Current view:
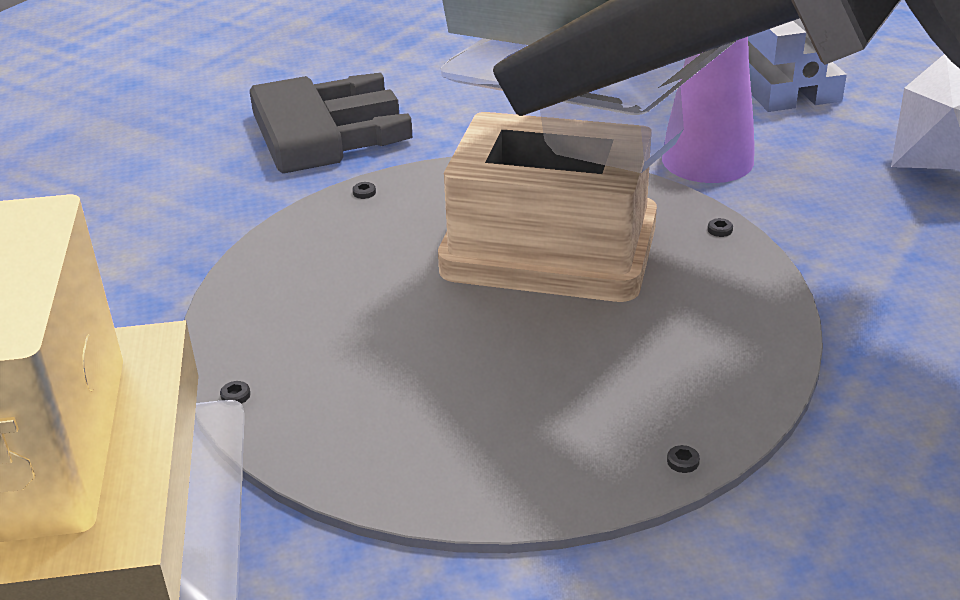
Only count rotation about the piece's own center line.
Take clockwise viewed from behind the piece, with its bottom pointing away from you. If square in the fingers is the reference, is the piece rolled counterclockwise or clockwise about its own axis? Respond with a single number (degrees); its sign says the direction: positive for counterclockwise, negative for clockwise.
-9
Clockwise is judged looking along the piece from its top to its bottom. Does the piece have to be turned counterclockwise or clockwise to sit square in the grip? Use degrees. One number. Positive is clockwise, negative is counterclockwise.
-9
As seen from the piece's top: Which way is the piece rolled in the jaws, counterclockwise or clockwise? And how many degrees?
9° clockwise
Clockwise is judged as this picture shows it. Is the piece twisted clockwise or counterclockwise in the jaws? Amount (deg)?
9° clockwise
